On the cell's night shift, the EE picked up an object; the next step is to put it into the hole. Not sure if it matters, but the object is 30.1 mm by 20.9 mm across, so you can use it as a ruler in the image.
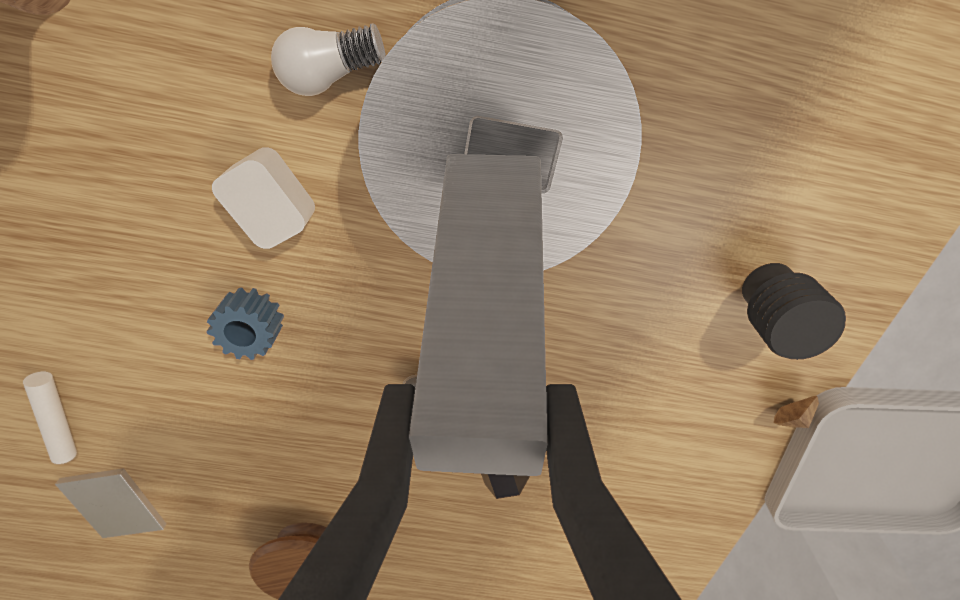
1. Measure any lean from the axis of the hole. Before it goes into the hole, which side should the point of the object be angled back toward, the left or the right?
It should be angled back toward the left.

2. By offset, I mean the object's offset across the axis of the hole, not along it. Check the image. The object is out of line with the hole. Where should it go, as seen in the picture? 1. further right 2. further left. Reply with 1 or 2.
1

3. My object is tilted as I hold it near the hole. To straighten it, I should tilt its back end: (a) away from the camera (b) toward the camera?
b

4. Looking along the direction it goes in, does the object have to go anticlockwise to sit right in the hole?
No

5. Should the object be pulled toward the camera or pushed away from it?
pulled
